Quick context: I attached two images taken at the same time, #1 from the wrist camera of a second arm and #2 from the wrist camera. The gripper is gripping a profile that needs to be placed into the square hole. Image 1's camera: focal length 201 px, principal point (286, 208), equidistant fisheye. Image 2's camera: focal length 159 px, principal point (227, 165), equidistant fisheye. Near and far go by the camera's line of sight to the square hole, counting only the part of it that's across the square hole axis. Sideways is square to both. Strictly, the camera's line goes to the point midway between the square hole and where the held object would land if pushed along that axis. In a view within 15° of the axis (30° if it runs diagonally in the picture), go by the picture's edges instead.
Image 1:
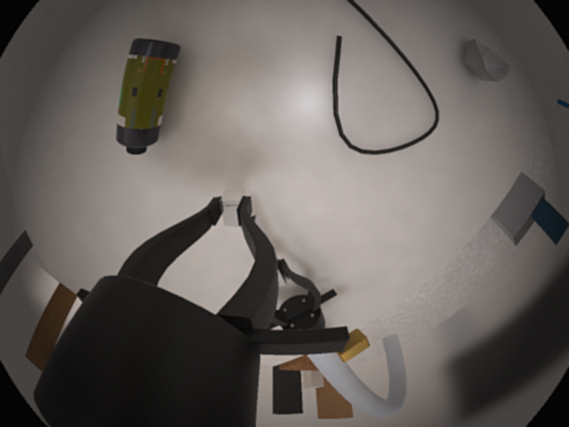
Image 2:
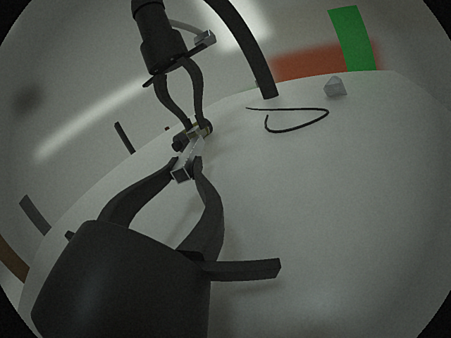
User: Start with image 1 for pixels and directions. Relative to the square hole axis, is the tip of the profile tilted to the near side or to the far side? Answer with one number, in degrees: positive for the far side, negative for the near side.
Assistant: 6
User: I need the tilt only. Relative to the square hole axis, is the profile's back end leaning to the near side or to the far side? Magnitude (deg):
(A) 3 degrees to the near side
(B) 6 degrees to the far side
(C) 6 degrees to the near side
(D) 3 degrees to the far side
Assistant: C
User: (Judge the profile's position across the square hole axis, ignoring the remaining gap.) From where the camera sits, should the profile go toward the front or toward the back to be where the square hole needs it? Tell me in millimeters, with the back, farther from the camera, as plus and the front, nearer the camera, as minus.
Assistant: -4 mm
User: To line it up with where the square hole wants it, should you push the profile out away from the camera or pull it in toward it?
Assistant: Pull in
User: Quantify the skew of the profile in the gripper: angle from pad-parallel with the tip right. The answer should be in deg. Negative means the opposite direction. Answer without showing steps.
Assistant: 0
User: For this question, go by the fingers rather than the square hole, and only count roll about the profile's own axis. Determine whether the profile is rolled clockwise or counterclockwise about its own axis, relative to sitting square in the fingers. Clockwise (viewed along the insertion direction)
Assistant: counterclockwise
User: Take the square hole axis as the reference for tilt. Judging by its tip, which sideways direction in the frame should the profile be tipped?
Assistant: Right
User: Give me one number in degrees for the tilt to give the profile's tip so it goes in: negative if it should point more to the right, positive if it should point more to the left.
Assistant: -15°
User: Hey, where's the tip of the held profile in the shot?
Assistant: (248, 220)
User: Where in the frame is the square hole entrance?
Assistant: (237, 220)
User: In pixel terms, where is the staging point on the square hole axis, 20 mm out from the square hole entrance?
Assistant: (240, 237)
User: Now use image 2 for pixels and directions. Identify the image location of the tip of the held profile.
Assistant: (198, 140)
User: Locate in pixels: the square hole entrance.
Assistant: (193, 136)
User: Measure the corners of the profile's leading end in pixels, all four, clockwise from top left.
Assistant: (191, 138), (200, 134), (205, 143), (196, 147)
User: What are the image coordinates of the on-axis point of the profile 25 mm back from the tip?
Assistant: (195, 147)
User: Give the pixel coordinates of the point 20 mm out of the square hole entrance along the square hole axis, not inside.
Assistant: (186, 142)
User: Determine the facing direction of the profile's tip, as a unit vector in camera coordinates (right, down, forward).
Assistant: [0.01, -0.46, 0.89]
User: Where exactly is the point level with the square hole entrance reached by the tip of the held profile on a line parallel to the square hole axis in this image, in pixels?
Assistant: (200, 139)
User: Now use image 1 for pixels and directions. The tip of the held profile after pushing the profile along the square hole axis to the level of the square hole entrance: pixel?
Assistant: (248, 215)
